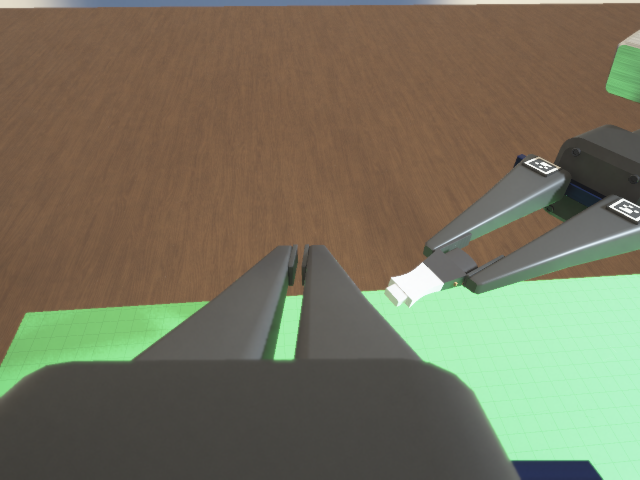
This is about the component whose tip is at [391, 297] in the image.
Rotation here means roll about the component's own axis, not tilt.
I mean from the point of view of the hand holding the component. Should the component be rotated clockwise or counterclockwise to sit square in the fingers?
Clockwise
